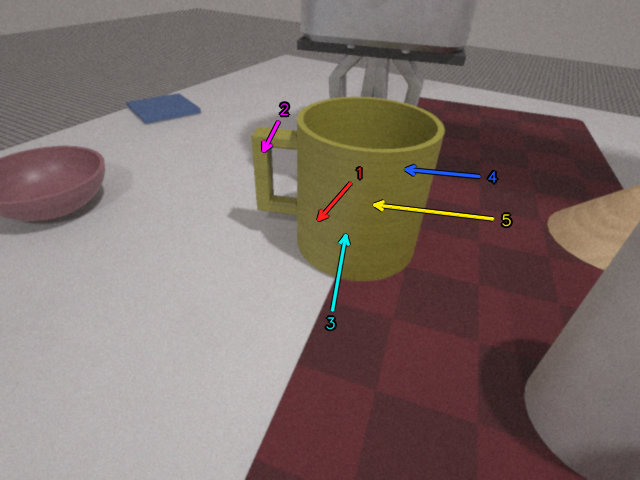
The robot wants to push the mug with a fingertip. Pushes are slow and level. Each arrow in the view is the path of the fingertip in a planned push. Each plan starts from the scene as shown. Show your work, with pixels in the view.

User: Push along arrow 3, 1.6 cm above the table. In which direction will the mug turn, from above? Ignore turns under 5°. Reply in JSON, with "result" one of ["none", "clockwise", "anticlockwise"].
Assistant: Center of mass: (351, 195)
Path: (332, 310) to (345, 235)
The line of the push goes through the center of mass.
That leaves almost no lever to turn it.
Answer: {"result": "none"}

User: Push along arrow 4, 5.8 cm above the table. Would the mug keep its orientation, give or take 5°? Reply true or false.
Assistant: Center of mass: (351, 195)
Path: (479, 176) to (406, 169)
Looking along the push, its line passes 0.1 cm right of the center of mass.
That leaves almost no lever to turn it.
Answer: true
